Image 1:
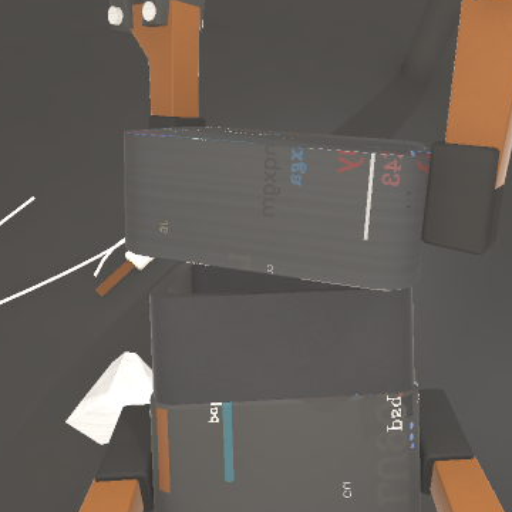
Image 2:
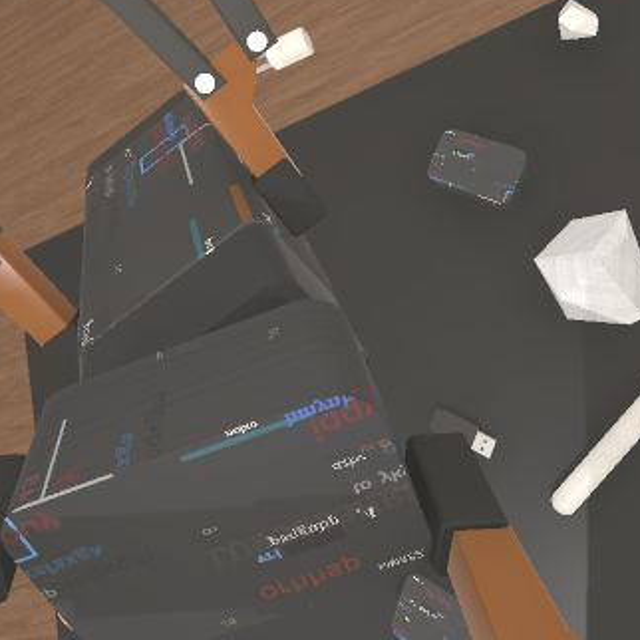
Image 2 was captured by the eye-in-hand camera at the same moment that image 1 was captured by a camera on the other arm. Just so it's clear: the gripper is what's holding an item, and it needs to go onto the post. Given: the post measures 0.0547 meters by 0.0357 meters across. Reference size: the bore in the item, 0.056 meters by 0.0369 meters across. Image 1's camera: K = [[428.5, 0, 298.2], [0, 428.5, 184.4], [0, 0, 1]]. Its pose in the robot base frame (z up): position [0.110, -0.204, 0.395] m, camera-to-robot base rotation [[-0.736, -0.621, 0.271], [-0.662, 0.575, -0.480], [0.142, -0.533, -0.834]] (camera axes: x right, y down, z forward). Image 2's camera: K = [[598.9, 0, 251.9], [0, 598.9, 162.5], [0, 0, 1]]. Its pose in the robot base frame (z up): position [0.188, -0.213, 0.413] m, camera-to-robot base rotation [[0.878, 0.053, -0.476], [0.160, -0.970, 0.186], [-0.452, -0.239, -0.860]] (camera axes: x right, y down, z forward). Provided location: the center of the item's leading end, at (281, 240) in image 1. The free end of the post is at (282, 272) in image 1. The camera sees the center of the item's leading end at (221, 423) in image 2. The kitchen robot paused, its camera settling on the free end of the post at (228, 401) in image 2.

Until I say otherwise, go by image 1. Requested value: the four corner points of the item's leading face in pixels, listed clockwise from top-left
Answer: (109, 251), (199, 207), (412, 232), (420, 297)
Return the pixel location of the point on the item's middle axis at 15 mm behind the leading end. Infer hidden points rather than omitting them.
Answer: (284, 175)
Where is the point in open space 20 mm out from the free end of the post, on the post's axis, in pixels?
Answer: (279, 188)
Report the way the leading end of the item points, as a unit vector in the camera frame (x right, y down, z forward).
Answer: [-0.06, 0.98, 0.18]
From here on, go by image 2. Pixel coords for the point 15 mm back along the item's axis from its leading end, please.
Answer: (222, 493)
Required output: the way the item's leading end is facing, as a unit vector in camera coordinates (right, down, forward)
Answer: [-0.06, -0.37, 0.93]
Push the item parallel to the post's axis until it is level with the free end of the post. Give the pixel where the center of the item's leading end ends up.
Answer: (214, 390)
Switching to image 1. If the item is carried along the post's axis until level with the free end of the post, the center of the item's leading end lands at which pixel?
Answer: (282, 277)
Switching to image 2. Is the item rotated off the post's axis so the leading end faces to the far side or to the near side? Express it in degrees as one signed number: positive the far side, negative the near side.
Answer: +5.6
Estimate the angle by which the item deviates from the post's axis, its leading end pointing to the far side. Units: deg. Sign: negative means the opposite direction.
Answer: +5.6
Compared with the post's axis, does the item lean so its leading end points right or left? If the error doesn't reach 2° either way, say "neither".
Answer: Right
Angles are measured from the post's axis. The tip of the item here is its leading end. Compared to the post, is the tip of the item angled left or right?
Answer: Right.
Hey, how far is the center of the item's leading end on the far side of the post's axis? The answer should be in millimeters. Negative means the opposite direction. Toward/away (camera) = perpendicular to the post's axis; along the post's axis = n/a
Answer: -4.2
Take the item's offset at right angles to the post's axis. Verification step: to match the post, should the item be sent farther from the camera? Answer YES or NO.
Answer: YES
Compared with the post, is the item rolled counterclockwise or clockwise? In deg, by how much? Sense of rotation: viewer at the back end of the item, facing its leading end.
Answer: 15.3° clockwise
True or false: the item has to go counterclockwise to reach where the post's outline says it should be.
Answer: True.
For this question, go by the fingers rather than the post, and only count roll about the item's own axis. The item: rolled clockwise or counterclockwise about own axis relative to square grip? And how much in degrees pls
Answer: 22.1° counterclockwise
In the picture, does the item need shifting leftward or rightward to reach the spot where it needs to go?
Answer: It needs shifting rightward.
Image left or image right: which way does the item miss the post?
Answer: Image left
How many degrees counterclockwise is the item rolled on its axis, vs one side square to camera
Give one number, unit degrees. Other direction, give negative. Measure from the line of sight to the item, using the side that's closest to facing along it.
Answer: +22.1
